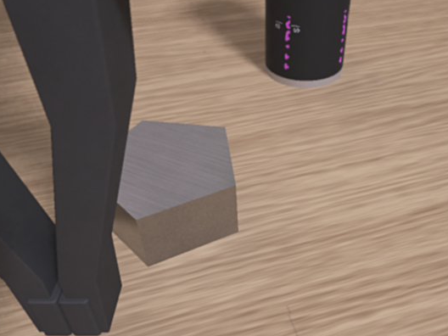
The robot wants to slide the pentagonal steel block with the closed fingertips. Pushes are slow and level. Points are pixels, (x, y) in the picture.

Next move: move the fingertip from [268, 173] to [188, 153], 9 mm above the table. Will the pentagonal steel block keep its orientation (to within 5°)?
No
